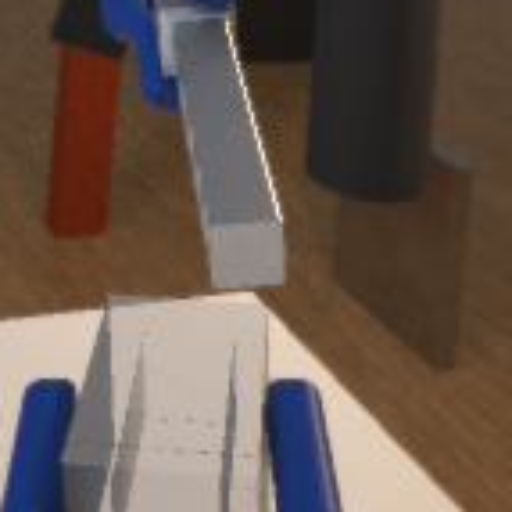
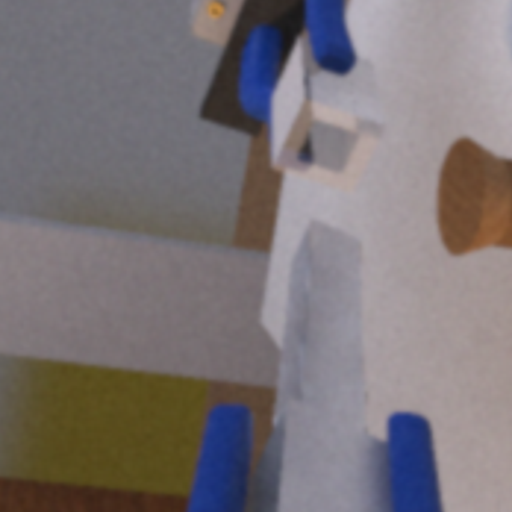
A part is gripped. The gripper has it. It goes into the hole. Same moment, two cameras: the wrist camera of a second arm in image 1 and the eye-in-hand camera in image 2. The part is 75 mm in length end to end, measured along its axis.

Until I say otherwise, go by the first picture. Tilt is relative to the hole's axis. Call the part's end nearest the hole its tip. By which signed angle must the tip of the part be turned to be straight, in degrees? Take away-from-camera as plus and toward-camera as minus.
-8°
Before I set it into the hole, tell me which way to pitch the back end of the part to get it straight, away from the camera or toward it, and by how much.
Away from the camera by 8°
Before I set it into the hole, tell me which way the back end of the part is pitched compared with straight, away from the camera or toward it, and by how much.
Toward the camera by 8°
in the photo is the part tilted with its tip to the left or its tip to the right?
right
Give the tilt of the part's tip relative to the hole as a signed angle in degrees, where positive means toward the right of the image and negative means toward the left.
+13°
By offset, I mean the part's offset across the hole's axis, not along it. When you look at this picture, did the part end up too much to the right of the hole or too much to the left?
right
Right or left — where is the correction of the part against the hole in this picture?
Left
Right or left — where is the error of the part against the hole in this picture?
Right
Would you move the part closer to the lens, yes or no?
No
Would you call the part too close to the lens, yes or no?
Yes
